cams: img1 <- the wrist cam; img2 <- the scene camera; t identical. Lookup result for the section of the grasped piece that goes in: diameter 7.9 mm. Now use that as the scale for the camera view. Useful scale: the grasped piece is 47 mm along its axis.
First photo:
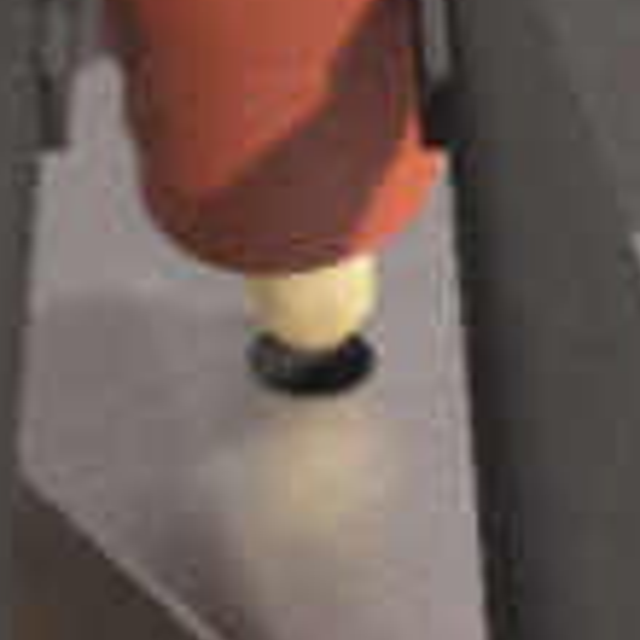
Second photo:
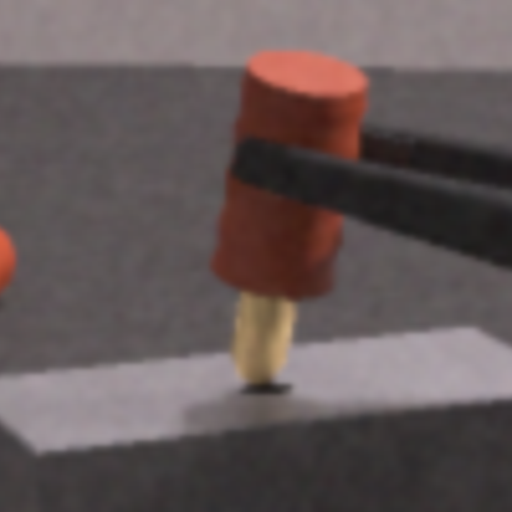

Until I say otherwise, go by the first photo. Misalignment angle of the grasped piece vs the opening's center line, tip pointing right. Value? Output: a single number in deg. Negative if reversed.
7
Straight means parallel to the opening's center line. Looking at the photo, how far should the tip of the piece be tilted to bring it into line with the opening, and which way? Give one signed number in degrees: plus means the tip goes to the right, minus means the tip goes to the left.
-7°
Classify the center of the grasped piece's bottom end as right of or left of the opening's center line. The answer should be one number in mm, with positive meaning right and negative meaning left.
0.3
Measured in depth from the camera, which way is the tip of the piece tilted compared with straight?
Away from the camera
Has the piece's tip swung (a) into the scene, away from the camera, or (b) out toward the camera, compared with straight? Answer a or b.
a
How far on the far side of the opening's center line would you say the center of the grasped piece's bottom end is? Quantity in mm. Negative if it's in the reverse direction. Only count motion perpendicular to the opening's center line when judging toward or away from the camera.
1.8
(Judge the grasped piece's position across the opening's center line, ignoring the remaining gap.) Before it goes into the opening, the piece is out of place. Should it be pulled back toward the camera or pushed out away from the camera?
Pulled back
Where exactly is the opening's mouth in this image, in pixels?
[310, 359]
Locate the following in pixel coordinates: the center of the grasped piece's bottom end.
[315, 323]
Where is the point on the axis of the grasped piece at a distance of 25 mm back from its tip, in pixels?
[269, 57]
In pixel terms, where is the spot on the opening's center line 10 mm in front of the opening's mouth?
[313, 232]
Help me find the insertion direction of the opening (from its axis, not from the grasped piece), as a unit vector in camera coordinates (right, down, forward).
[0.00, 0.90, 0.43]
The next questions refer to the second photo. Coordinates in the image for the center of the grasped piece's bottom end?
[254, 377]
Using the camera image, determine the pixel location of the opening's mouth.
[266, 388]
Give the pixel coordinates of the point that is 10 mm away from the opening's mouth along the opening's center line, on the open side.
[263, 320]
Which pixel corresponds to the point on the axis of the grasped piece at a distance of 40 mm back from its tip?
[299, 120]
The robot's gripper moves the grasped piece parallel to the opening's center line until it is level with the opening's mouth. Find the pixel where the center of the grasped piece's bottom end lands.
[255, 387]
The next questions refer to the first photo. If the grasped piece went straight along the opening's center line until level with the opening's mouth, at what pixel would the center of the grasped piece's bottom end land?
[315, 342]
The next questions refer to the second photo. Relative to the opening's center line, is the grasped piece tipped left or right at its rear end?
Right
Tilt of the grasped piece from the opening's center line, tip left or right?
Left
